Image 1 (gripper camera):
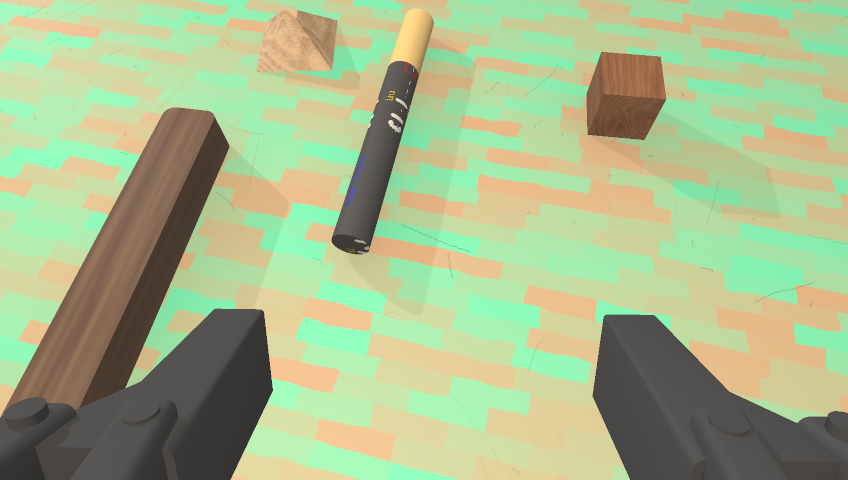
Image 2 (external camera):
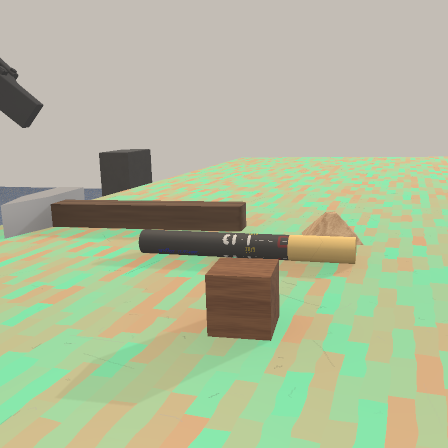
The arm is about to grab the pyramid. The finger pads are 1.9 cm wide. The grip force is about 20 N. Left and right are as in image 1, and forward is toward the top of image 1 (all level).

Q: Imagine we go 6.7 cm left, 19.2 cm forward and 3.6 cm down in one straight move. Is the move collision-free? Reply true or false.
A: true
